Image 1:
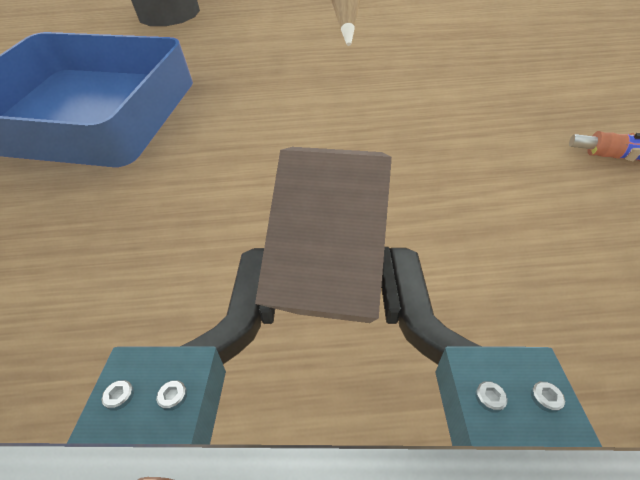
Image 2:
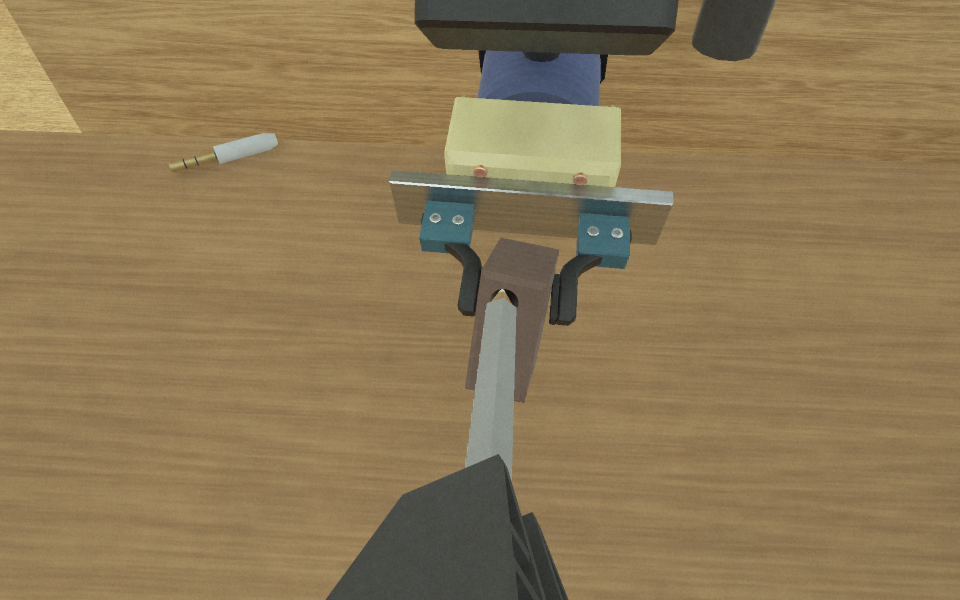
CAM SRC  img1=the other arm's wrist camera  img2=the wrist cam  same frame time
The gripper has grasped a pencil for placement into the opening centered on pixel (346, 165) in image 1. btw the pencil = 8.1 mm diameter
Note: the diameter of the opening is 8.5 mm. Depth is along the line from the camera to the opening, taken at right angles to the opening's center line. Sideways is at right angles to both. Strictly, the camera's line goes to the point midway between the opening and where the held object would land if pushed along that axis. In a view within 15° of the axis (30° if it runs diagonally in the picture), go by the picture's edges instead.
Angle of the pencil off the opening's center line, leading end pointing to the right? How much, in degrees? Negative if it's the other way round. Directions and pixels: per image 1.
9

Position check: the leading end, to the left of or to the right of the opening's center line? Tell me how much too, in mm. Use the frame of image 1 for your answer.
2.2 mm left

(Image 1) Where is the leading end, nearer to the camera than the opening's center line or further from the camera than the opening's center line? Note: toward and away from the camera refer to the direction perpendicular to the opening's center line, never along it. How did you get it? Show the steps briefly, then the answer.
Image 1: leading end at [348, 44], opening at [346, 165]
Image 2: leading end at [502, 290], opening at [504, 302]
Let g be the gap along the axis, d the offset away from image 1's camera, and s the offset to the right in image 1
s ≈ -2.2 mm
In image 1 it looks 20.8 mm out along the axis: 0.9 g - 0.43 d - 0.01 s = 20.8
In image 2 it looks -2.5 mm out along the axis: 0.48 g + 0.84 d + 0.28 s = -2.5
Solving: g = 17.3 mm, d = -12.1 mm
=> Nearer
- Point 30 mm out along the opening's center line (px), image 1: [360, 39]
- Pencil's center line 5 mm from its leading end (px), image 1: [347, 20]
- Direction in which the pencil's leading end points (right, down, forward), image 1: [0.04, 0.98, -0.21]
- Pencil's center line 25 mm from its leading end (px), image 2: [498, 337]
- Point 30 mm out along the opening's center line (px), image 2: [480, 355]
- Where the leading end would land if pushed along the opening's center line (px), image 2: [514, 264]
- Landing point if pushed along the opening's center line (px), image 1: [338, 131]
